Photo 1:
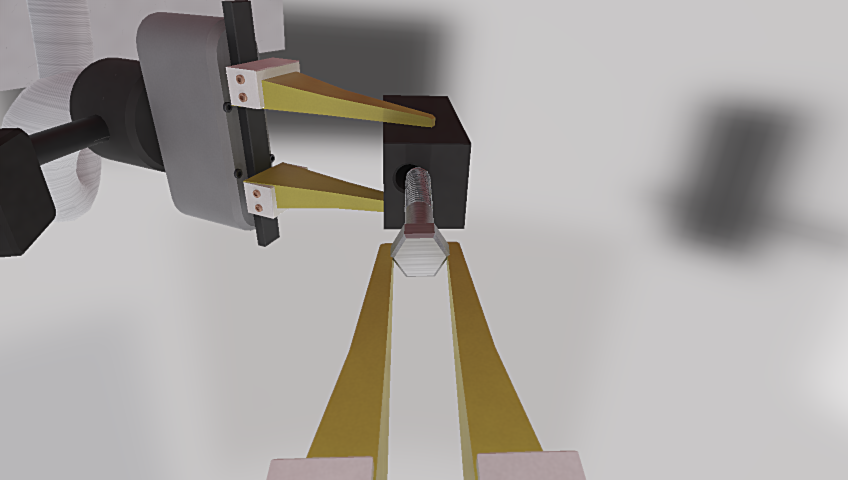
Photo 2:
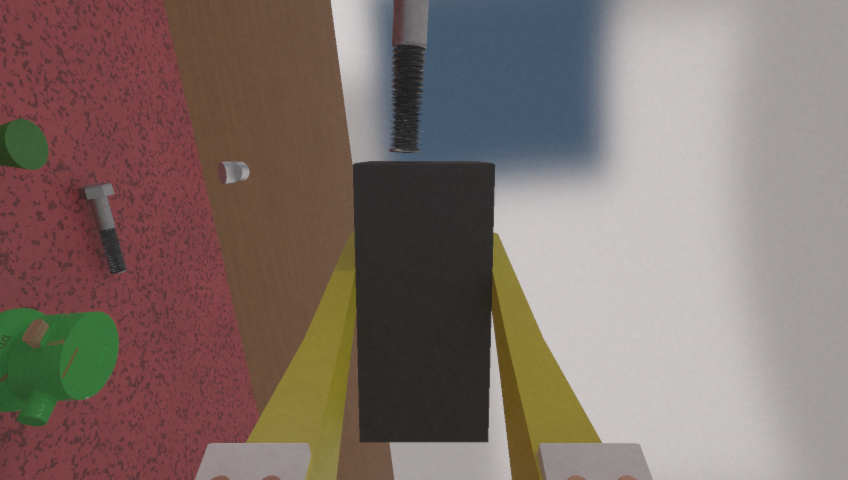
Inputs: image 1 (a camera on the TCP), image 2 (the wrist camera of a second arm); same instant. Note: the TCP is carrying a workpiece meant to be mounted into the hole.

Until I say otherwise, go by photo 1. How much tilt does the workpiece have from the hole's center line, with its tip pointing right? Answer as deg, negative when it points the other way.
3.3

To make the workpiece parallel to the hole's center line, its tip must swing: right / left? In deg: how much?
left, 3.3 degrees

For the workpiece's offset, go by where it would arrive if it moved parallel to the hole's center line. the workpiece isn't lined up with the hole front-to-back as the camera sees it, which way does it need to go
back, away from the camera

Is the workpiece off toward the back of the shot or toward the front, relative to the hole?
Toward the front

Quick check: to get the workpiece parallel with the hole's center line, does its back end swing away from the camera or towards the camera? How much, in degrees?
towards, 2.3 degrees

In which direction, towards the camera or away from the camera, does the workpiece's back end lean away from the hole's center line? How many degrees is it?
away, 2.3 degrees
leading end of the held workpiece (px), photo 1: (417,178)
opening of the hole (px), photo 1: (409,178)
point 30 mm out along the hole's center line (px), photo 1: (413,210)
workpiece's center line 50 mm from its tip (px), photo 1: (419,245)
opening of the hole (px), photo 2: (409,162)
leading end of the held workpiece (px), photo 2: (405,152)
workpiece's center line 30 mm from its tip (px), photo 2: (409,43)
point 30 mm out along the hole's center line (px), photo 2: (408,53)
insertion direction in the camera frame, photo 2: [0.00, 0.98, 0.17]
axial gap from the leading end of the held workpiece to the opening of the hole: 2.9 mm
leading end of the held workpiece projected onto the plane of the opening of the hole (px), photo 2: (405,162)
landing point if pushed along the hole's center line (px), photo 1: (417,175)
